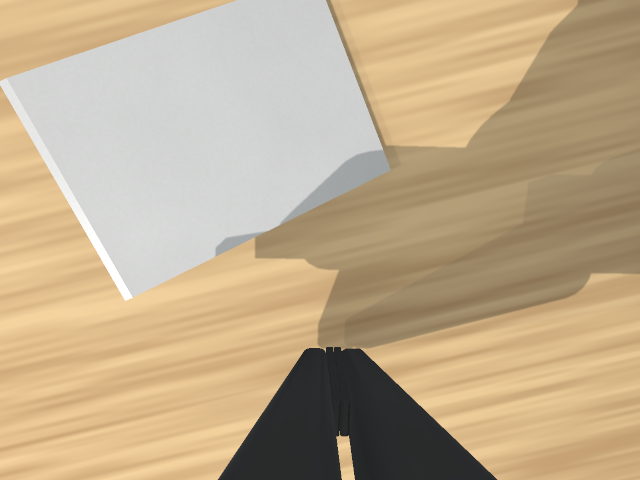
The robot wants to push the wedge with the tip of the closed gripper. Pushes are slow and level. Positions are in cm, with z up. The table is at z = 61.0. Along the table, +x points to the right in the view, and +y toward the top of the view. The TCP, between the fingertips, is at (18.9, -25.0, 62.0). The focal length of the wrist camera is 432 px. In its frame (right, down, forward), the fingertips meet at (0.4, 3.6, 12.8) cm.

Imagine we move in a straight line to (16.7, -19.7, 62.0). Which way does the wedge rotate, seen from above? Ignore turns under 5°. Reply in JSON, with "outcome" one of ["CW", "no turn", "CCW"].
{"outcome": "CCW"}
